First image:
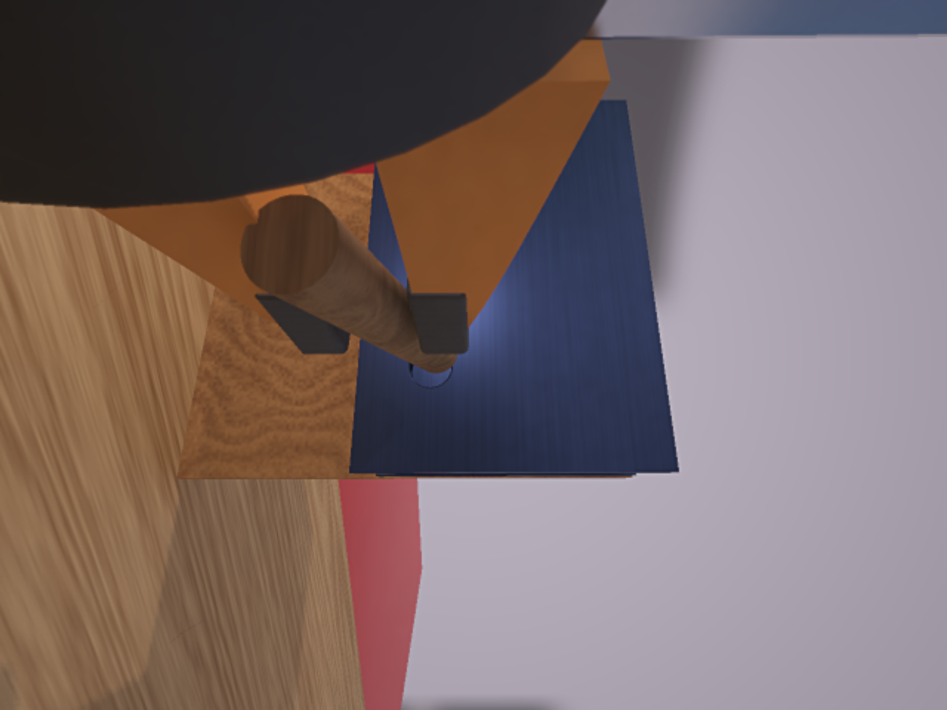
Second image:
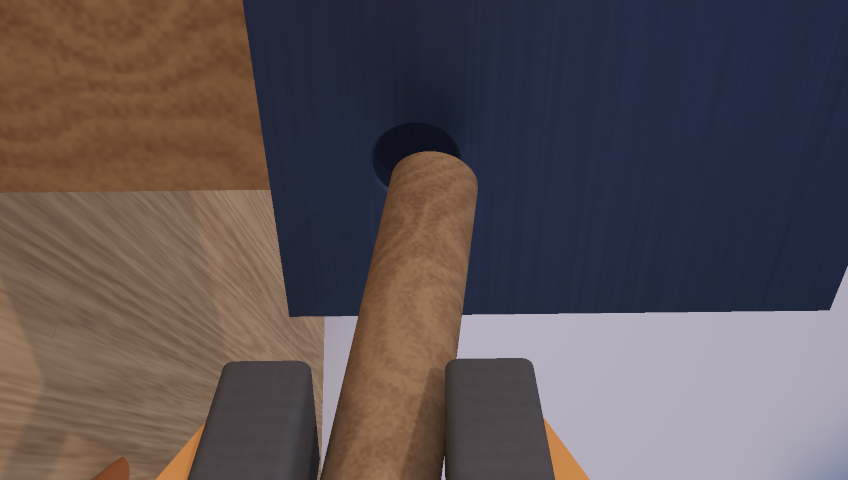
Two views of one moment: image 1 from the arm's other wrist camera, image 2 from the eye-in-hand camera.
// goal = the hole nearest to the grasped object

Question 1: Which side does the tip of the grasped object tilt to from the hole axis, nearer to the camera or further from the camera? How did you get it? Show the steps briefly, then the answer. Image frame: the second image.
Tip at (434, 185)
30 mm back along its center line: (405, 345)
If it were straight, that would be at (438, 324)
The difference has a component of 23.6 px further from the camera
At about 5.76 px/mm, that's 23.6 / 5.76 = 4.1 mm
Its back end leans asin(4.1 / 30) = 8° that way, so its tip points nearer to the camera
Answer: nearer
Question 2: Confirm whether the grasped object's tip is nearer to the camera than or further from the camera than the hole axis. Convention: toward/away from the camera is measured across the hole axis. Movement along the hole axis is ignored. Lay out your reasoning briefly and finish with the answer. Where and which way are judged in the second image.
The second image: tip at (434, 185), hole at (415, 162)
The first image: tip at (436, 352), hole at (430, 366)
Let g be the gap along the axis, d the offset away from the second image's camera, and s the offset to the right in the second image
s ≈ 2.9 mm
In the second image it looks 3.4 mm out along the axis: 0.54 g + 0.84 d - 0.02 s = 3.4
In the first image it looks 3.4 mm out along the axis: 0.29 g - 0.89 d - 0.34 s = 3.4
Solving: g = 9.3 mm, d = -1.9 mm
Answer: nearer
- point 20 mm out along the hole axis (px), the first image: (423, 347)
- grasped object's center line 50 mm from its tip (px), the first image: (377, 308)
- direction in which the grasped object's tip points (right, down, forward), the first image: [0.14, 0.16, 0.98]
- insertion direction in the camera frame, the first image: [0.01, 0.30, 0.95]
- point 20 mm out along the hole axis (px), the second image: (415, 239)
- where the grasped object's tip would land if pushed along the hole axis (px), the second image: (433, 152)
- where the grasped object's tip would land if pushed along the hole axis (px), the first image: (439, 360)
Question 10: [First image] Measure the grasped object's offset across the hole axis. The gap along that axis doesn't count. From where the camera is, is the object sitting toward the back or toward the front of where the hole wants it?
back
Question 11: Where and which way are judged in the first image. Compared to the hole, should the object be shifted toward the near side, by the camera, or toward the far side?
Toward the near side, 0.9 mm.
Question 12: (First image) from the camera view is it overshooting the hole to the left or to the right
to the right
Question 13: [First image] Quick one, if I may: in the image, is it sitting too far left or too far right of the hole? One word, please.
right
